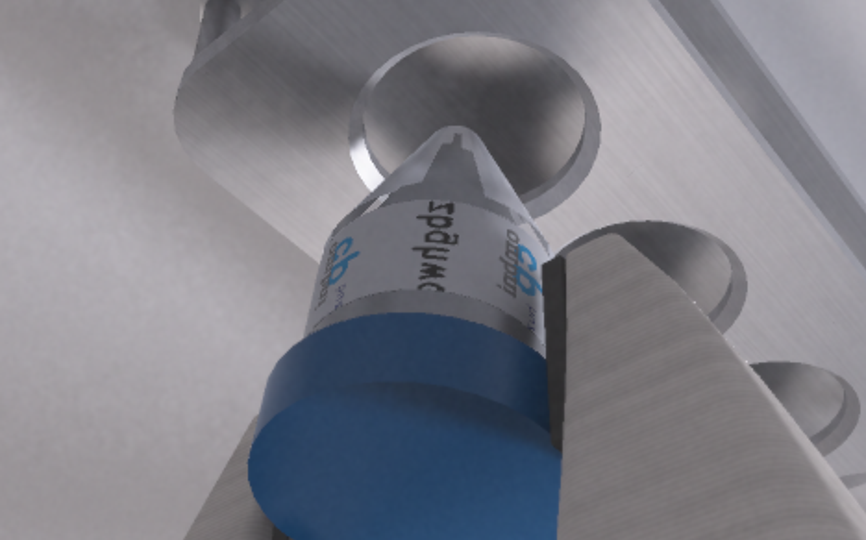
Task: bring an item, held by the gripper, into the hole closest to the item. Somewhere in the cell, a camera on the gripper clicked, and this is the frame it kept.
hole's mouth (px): (474, 140)
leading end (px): (455, 147)
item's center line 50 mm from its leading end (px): (416, 464)
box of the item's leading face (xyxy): [429, 125, 482, 169]
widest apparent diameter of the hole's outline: 224 px
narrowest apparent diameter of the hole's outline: 177 px
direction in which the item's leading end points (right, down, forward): [0.10, -0.76, 0.64]
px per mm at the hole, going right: 8.0
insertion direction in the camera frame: [0.03, -0.79, 0.61]
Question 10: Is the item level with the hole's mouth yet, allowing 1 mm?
yes
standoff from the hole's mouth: 0.4 mm
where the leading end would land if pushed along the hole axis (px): (455, 145)
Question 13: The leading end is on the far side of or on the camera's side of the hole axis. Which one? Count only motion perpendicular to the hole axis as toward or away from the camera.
far side
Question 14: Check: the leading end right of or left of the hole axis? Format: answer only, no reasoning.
left
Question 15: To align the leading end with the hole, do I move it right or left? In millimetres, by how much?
right, 2.3 mm
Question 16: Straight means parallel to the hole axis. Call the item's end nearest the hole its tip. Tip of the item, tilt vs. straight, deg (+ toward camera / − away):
-2°
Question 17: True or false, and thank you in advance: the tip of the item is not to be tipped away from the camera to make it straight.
True
